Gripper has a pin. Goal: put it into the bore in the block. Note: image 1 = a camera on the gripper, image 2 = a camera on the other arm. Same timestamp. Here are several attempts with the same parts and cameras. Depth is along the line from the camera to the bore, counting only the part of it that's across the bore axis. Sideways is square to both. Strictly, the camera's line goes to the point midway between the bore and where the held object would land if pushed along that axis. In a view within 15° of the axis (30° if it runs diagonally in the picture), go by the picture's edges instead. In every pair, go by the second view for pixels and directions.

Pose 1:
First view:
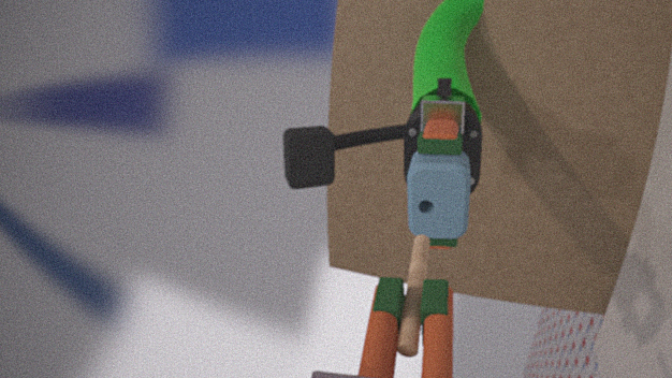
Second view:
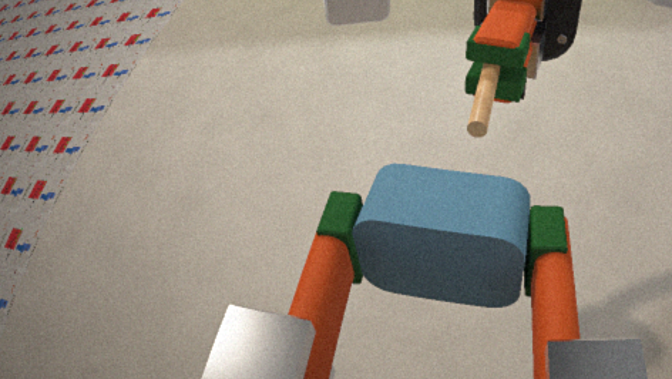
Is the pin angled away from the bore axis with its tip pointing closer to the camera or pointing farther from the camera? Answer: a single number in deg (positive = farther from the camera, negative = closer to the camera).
0

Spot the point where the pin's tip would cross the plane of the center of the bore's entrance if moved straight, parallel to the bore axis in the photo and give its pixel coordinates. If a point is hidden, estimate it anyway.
(462, 190)

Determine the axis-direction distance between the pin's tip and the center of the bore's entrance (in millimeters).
27.8

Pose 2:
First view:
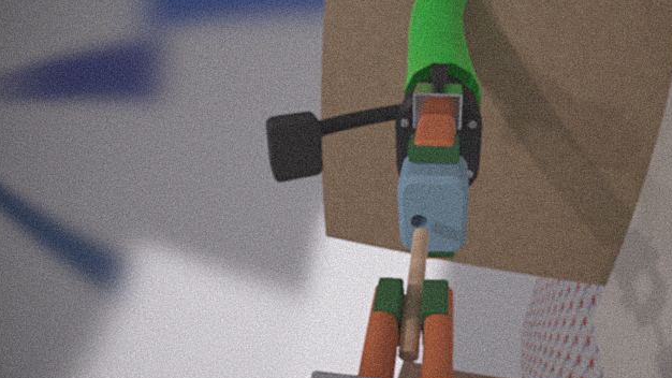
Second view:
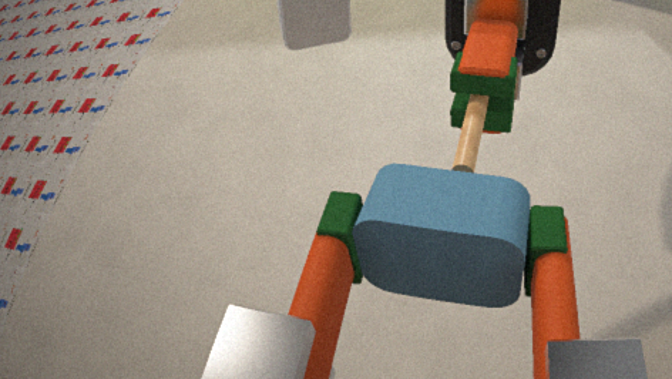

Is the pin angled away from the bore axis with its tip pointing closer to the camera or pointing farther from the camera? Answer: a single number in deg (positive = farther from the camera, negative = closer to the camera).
0

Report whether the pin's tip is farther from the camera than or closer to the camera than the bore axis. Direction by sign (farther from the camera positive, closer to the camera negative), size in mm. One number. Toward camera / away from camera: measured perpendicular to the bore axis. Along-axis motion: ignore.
1.6

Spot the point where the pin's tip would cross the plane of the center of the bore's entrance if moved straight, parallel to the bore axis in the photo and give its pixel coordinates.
(457, 193)

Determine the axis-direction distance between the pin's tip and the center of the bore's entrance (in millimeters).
8.6

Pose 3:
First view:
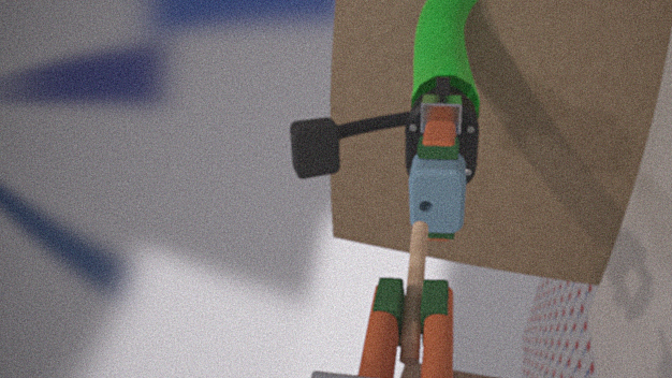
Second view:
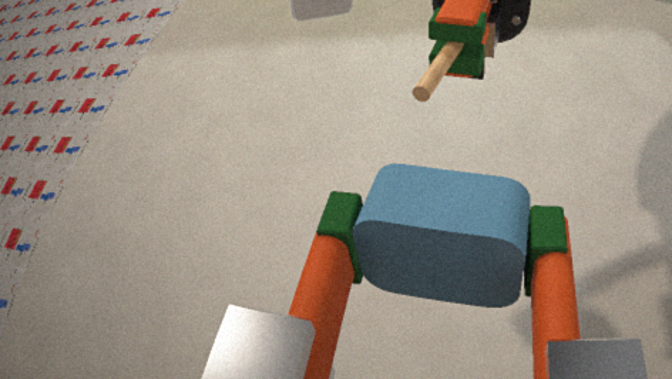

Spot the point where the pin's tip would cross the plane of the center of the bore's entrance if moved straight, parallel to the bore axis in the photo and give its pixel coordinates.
(383, 181)

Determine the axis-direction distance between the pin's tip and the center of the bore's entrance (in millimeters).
45.1
